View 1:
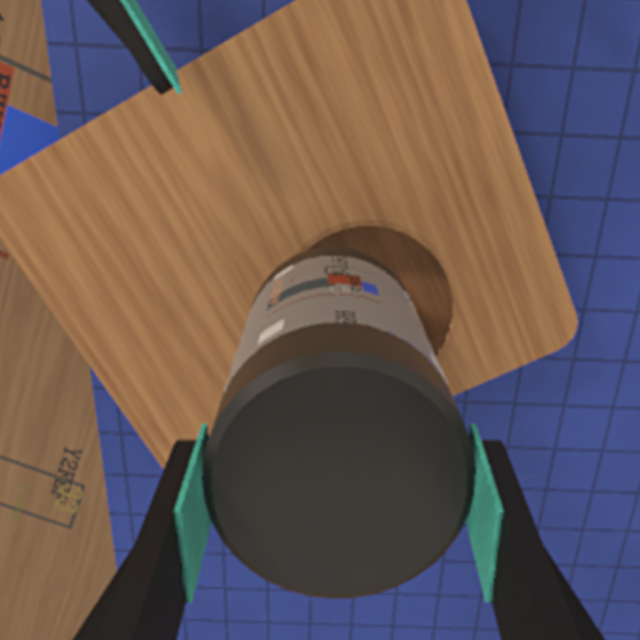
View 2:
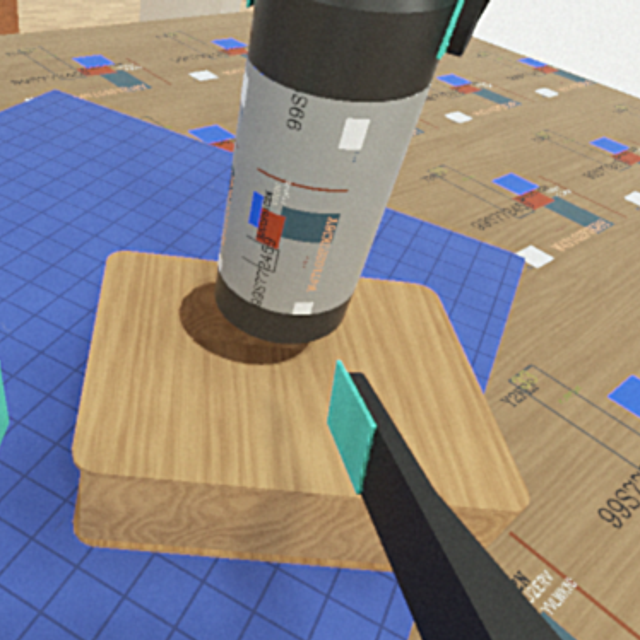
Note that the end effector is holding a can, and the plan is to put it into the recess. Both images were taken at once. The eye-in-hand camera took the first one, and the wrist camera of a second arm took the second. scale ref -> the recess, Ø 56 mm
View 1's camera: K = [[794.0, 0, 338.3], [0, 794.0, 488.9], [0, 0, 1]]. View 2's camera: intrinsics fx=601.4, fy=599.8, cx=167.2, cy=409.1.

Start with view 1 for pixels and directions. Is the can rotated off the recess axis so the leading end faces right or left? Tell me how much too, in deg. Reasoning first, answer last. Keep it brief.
Leading end at (332, 331)
50 mm back along its center line: (334, 383)
If it were straight, that would be at (331, 400)
The difference has a component of 4.5 px right
At about 3.9 px/mm, that's 4.5 / 3.9 = 1.2 mm
Its rear end leans asin(1.2 / 50) = 1° that way, so its leading end points left
So: Left, 1°

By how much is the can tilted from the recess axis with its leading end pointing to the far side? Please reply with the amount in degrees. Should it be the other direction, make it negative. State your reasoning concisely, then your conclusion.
Leading end at (332, 331)
50 mm back along its center line: (334, 383)
If it were straight, that would be at (331, 400)
The difference has a component of 16.3 px to the near side
At about 3.57 px/mm, that's 16.3 / 3.57 = 4.6 mm
Its rear end leans asin(4.6 / 50) = 5° that way, so its leading end points to the far side
So: +5

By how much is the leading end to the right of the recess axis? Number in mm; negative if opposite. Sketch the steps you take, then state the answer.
Leading end at (332, 331), recess at (366, 314)
Gap along the axis ≈ 12.5 mm
Pushed straight in, it lands at (332, 317)
Its miss has a component of 34.3 px left
Scale that way ≈ 3.08 px/mm
Offset = 34.3 / 3.08 = 11.1 mm
So: -11.1
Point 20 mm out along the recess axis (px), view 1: (368, 337)
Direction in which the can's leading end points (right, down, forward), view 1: [-0.02, -0.45, 0.89]
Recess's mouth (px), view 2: (246, 316)
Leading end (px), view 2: (279, 301)
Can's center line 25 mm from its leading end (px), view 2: (292, 248)
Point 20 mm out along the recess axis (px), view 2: (256, 276)
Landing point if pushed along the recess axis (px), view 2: (271, 325)

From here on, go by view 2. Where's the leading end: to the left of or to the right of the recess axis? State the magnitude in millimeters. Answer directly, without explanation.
Right, 11.0 mm

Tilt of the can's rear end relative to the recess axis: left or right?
Left

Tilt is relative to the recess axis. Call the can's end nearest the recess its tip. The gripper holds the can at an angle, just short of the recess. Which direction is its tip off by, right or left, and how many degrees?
Right, 2 degrees
